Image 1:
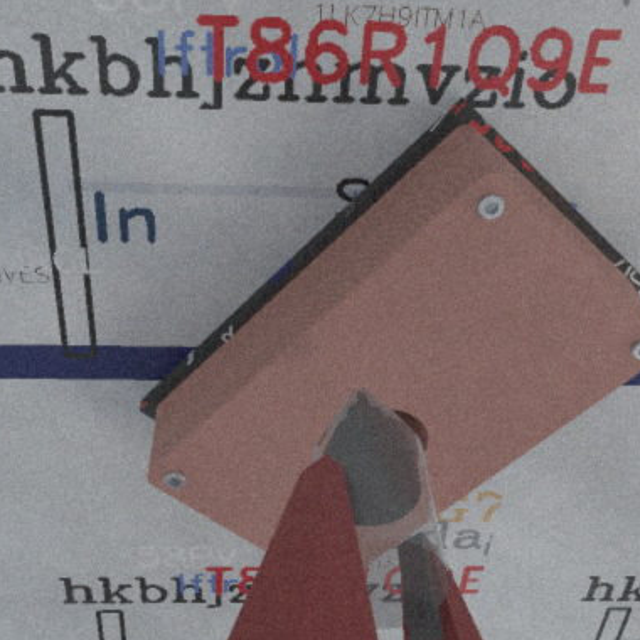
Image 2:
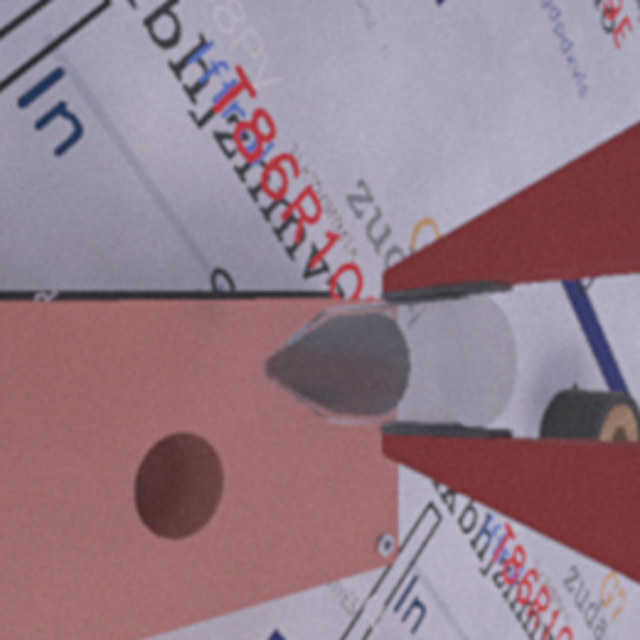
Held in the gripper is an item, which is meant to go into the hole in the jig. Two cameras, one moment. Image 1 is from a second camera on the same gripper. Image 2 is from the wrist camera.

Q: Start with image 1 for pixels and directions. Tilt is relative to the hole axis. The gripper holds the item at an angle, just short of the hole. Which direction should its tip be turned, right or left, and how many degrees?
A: Left, 2 degrees
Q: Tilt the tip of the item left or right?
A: Left
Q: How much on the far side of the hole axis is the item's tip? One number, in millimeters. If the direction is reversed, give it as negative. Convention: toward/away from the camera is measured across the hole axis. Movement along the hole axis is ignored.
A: -25.1
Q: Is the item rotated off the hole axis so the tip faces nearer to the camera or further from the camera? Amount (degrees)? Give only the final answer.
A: 3° further
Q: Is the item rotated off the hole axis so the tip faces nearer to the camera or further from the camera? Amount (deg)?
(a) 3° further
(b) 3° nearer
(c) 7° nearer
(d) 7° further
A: a
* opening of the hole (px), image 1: (383, 443)
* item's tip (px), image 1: (361, 397)
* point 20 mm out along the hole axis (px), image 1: (396, 511)
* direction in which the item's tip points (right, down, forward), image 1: [0.00, -0.49, 0.87]
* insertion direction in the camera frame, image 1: [-0.04, -0.53, 0.85]
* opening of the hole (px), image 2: (180, 485)
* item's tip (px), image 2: (271, 367)
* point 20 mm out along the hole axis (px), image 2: (248, 502)
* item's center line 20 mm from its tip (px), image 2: (349, 365)
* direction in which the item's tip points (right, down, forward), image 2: [-0.67, 0.00, 0.74]
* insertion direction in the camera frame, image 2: [-0.67, -0.06, 0.74]
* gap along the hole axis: 12.0 mm
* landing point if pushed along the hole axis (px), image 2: (231, 365)
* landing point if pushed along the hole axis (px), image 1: (355, 360)
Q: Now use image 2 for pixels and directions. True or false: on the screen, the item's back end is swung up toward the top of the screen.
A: True
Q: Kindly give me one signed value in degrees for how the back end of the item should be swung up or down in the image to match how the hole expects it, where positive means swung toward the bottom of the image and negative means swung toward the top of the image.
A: +4°
